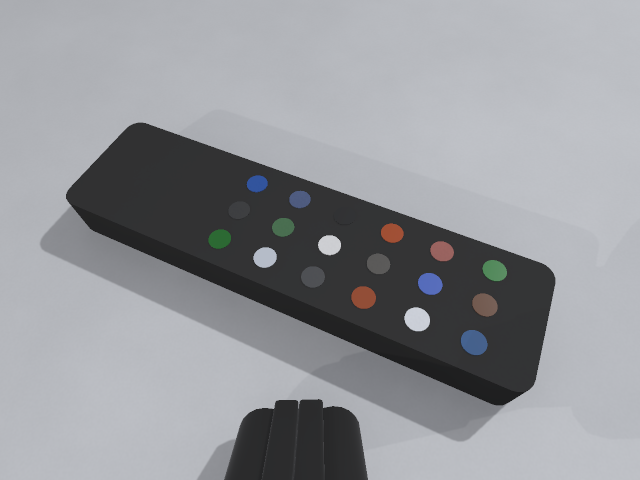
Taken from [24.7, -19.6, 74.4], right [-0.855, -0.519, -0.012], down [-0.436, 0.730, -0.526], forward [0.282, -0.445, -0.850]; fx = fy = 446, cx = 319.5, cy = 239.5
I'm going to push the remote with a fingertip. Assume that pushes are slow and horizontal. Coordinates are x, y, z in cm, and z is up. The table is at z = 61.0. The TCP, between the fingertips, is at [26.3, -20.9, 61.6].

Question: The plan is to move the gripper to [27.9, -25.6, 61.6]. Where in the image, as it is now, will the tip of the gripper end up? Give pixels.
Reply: [336, 267]

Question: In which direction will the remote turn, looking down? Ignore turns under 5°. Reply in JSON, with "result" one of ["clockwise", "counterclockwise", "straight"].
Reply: {"result": "counterclockwise"}
